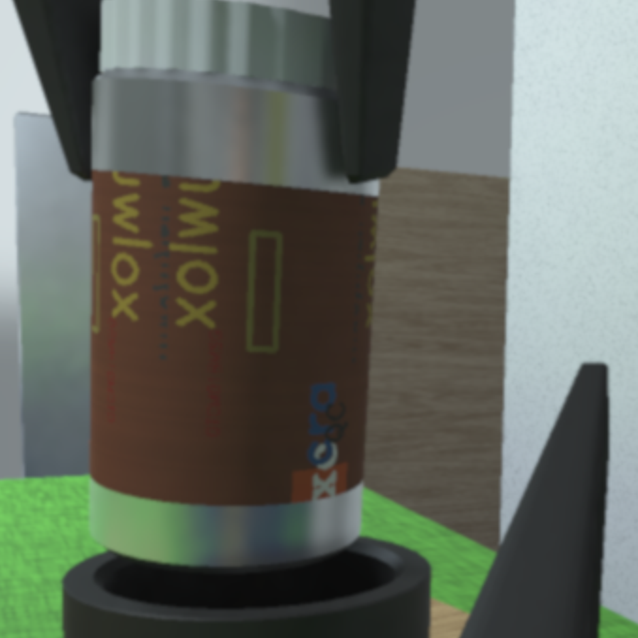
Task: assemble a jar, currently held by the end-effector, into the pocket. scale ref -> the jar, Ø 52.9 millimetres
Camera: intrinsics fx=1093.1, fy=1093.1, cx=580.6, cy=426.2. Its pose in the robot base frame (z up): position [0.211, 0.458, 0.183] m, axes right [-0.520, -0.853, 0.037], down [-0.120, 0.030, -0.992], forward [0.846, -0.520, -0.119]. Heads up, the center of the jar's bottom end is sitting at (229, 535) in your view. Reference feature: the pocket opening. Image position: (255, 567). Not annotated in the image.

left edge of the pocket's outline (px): (104, 572)
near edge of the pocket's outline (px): (256, 605)
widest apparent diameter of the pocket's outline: 293 px
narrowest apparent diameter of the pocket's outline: 69 px
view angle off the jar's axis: 73°
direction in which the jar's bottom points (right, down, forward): [-0.09, 0.98, 0.18]
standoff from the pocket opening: 5 mm
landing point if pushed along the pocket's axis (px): (229, 558)
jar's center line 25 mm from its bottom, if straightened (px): (229, 414)
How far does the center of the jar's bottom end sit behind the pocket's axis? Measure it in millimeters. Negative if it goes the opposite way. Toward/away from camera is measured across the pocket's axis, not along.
+8
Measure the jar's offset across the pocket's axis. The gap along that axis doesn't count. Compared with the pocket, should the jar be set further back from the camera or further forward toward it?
Further forward
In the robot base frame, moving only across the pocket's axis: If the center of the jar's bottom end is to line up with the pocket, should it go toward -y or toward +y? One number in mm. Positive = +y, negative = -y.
-3
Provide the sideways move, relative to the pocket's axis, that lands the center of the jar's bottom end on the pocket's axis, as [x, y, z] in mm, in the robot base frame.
[-8.8, -2.9, 0.0]
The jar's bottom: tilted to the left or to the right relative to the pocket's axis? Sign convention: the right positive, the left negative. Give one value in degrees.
-2
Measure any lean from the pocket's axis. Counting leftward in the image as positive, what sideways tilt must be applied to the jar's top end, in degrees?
2°
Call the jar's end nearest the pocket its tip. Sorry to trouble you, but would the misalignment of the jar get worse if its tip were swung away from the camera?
Yes
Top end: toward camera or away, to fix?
away
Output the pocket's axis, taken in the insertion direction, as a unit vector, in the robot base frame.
[0.00, 0.00, -1.00]
